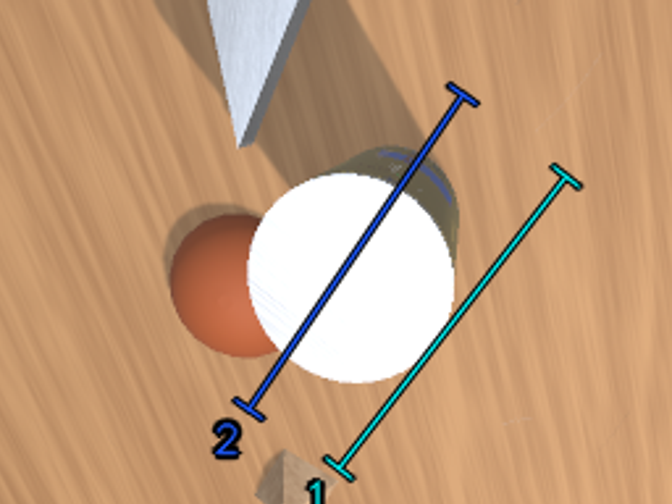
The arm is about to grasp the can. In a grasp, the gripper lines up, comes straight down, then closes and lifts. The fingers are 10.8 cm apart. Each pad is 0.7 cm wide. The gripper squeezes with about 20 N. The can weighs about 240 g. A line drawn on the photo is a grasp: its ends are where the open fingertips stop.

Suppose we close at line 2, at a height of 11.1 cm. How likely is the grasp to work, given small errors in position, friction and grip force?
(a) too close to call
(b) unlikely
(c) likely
c
